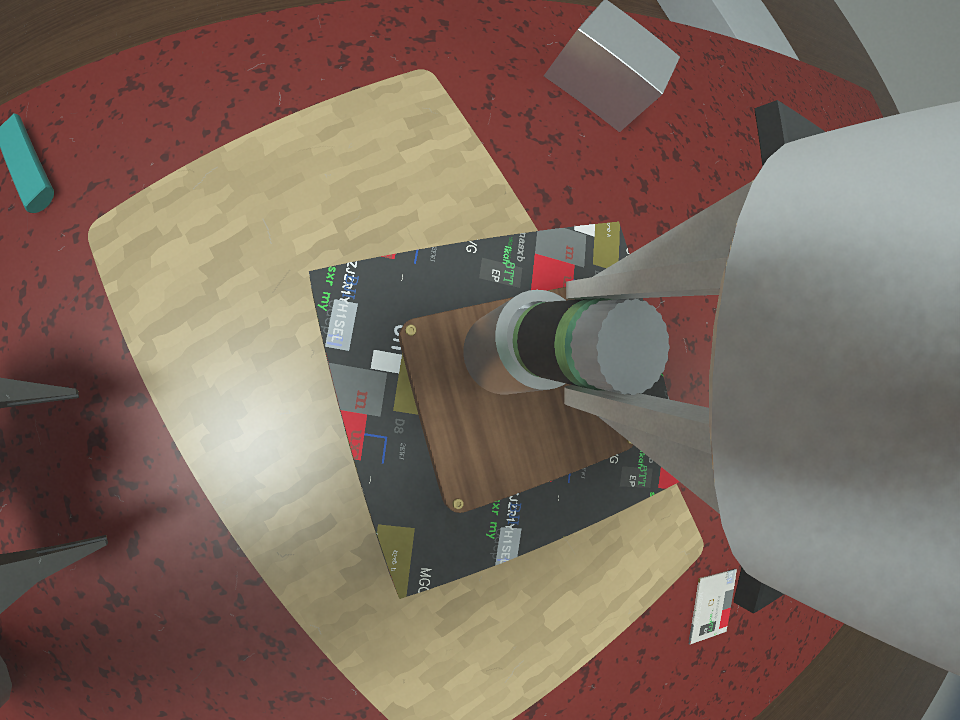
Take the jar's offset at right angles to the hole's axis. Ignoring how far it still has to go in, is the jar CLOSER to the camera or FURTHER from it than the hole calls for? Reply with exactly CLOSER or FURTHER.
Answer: CLOSER
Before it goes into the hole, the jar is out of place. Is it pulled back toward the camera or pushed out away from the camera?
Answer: Pulled back
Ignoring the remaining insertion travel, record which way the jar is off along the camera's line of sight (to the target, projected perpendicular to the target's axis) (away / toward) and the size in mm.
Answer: Toward, 14.0 mm
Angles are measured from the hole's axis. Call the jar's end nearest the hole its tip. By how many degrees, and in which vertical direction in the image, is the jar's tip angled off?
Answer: 11° up
